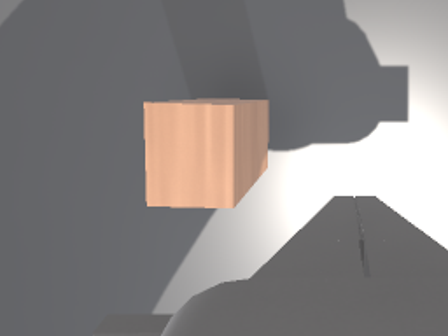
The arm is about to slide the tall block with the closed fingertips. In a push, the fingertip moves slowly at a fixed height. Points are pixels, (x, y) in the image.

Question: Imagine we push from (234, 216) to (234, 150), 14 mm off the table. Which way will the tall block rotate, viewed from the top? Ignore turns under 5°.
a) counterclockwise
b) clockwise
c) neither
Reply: c

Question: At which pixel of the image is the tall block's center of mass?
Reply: (219, 142)

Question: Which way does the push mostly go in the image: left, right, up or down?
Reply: up
